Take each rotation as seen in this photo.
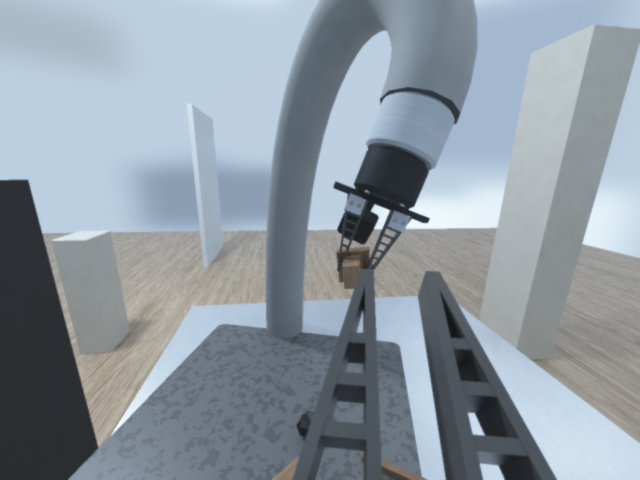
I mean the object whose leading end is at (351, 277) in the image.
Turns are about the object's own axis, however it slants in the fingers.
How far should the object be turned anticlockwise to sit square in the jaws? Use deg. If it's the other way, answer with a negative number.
-27
